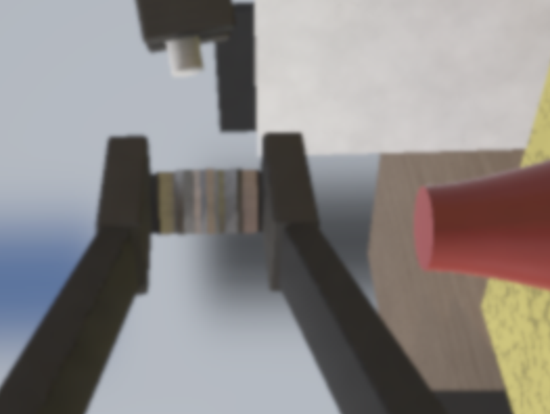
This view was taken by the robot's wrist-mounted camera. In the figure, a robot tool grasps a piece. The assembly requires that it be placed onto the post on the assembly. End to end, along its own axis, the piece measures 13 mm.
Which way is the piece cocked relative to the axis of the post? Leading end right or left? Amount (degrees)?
9 degrees right

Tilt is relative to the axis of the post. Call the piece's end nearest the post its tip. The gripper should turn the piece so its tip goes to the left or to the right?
So the tip goes to the left.

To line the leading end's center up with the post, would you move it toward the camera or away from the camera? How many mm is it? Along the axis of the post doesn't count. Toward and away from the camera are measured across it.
Can't tell exactly from this view: somewhere between 0.0 mm and 10.0 mm away. I'd look again from closer, or from another side.

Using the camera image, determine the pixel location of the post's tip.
(188, 72)

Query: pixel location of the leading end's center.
(205, 172)

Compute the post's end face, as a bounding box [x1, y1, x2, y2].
[172, 67, 204, 76]

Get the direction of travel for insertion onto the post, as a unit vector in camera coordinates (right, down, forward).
[-0.18, -0.98, -0.02]

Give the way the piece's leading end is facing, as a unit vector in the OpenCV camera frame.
[-0.02, -1.00, -0.02]

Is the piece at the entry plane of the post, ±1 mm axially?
No

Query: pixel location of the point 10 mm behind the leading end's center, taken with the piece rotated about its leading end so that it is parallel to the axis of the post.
(214, 217)

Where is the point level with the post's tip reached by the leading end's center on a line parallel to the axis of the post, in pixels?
(187, 71)

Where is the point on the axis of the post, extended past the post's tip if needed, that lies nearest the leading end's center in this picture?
(206, 172)

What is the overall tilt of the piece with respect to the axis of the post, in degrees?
9
